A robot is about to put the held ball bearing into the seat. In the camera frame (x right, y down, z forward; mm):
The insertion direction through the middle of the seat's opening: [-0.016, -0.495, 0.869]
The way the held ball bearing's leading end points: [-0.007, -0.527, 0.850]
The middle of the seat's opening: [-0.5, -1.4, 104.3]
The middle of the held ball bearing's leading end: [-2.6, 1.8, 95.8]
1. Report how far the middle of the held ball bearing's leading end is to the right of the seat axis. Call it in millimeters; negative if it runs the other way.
-2.3
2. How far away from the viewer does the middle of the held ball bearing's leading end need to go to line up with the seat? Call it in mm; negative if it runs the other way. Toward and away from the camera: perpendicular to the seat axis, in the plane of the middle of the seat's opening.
1.4
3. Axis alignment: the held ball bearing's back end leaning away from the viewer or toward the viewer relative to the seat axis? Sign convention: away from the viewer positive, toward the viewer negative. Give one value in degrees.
2
